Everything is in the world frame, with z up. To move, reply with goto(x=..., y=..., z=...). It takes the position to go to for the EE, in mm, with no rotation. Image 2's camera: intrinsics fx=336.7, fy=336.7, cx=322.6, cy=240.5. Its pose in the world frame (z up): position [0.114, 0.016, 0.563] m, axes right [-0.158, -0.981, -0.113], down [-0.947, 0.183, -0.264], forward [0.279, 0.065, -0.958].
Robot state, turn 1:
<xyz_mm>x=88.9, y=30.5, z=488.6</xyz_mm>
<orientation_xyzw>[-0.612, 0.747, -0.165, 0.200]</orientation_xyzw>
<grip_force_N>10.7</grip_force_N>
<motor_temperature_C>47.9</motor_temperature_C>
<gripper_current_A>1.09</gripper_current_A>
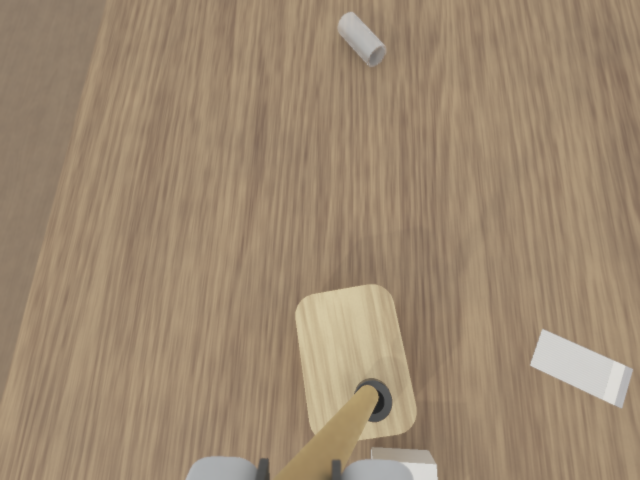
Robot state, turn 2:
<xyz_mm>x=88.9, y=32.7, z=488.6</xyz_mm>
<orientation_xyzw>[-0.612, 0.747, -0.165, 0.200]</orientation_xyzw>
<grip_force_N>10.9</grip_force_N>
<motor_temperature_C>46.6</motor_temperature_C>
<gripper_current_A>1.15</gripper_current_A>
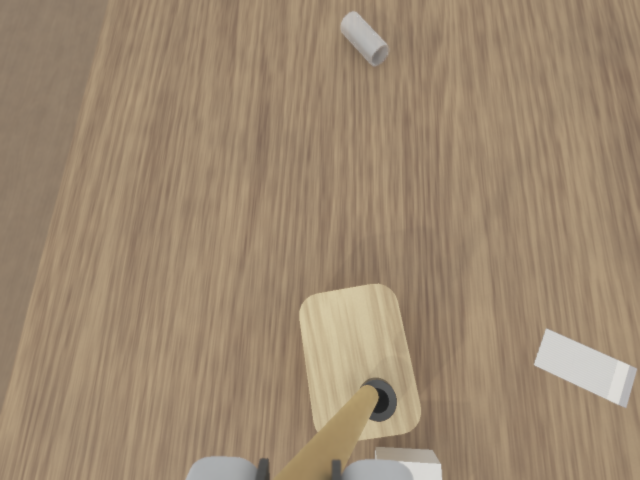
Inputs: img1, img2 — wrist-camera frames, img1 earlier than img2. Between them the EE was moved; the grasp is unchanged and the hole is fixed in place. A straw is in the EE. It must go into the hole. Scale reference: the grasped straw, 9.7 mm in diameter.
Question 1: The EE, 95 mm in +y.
goto(x=88.9, y=127.7, z=488.6)
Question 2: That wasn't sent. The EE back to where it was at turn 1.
goto(x=88.9, y=30.5, z=488.6)
